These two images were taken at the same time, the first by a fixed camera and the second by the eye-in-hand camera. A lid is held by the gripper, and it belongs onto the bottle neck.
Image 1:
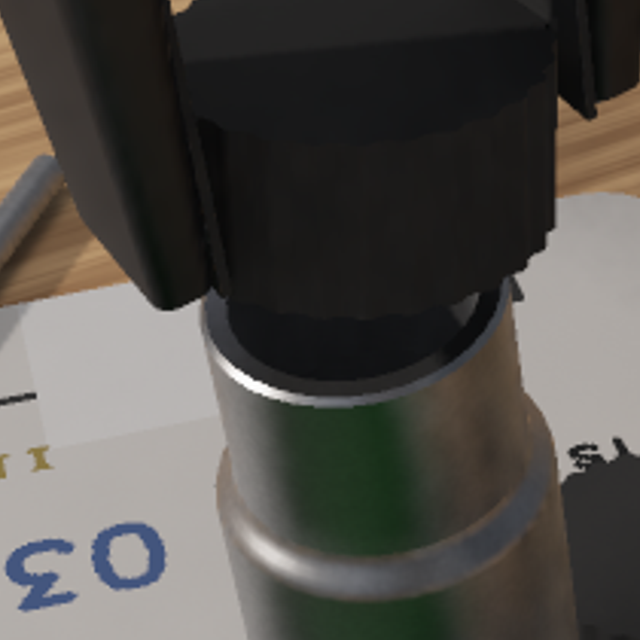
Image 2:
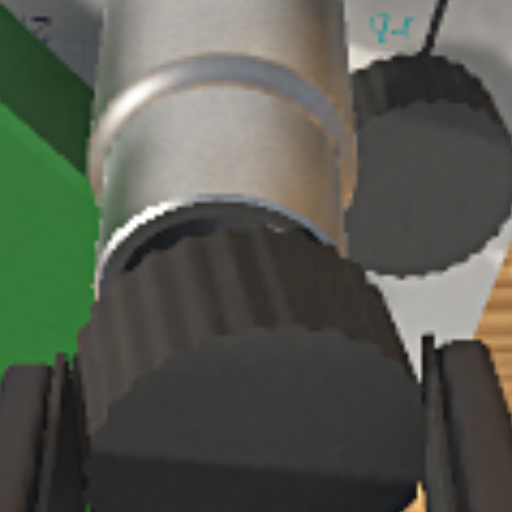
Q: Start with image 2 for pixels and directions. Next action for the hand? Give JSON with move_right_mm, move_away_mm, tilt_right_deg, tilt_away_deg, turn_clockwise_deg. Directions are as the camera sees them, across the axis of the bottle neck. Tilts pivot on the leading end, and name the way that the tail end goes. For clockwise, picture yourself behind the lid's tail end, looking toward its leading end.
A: {"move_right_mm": -1.4, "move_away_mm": -1.1, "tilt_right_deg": -9, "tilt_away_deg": 7, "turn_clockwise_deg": 0}
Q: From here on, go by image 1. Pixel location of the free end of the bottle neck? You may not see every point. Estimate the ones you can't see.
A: (352, 290)
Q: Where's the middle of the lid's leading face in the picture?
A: (358, 212)
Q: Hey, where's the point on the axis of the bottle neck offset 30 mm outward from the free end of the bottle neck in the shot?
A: (306, 29)
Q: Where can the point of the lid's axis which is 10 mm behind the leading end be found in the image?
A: (354, 113)
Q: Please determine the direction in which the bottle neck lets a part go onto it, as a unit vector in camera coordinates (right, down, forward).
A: [0.14, 0.80, 0.59]
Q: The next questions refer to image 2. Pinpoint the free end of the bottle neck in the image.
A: (221, 299)
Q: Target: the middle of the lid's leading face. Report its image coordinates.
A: (234, 368)
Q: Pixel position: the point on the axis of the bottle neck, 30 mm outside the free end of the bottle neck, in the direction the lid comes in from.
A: (219, 507)
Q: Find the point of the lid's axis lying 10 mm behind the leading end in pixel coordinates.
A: (250, 427)
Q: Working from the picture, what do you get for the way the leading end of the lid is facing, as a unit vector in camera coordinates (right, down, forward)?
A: [-0.17, -0.67, 0.72]
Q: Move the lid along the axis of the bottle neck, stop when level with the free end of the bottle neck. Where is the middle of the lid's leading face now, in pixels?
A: (234, 307)
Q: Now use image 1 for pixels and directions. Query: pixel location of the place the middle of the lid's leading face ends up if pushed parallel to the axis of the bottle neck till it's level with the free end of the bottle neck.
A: (372, 291)
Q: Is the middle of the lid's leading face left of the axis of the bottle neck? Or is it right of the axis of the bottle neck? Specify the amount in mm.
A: 2 mm right
